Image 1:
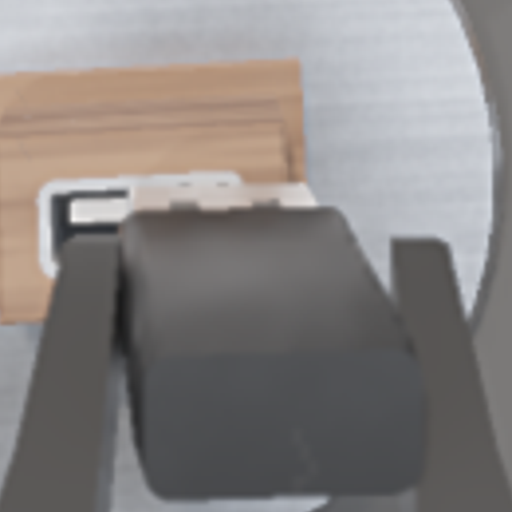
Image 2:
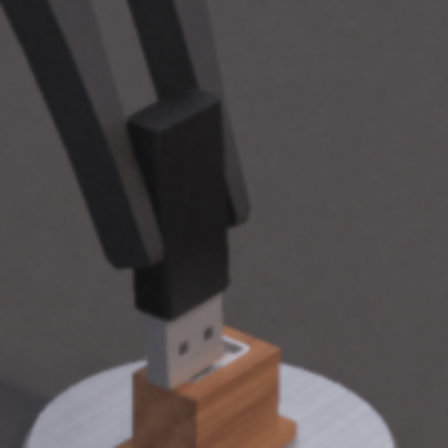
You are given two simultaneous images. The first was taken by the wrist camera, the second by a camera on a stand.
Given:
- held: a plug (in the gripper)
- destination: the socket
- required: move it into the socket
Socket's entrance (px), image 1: (142, 224)
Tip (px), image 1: (218, 218)
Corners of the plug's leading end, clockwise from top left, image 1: (128, 185), (307, 182), (307, 251), (128, 255)
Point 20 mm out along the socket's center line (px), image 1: (140, 299)
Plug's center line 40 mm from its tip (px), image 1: (279, 410)
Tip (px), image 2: (185, 369)
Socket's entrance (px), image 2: (206, 358)
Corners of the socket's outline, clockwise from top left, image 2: (167, 369), (220, 337), (245, 348), (192, 380)
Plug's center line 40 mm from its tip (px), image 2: (174, 122)
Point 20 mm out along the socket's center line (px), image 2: (208, 237)
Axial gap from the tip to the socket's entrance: 0 mm
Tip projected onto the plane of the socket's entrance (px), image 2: (185, 372)
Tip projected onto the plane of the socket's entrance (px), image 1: (218, 217)

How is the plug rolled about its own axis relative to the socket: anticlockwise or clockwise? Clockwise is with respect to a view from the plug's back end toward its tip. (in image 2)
Clockwise

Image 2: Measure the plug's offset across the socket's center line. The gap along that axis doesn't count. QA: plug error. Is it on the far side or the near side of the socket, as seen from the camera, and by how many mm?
Near side, 4 mm

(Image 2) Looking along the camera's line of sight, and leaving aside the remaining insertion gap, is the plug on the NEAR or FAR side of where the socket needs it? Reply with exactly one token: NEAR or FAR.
NEAR

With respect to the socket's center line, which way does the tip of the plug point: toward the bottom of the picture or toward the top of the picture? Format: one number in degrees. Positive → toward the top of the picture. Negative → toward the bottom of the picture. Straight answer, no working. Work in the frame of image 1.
1
